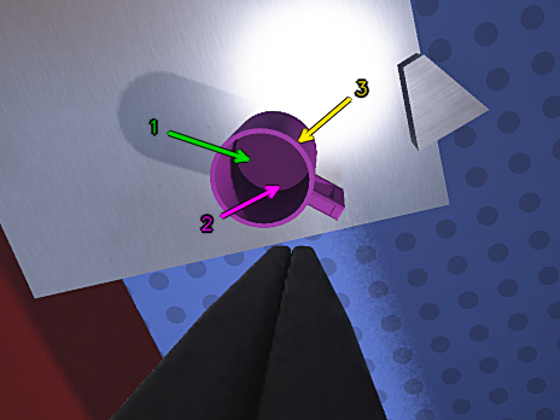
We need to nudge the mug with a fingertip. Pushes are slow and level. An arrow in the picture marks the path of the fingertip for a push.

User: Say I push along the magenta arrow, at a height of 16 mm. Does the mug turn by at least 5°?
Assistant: Yes
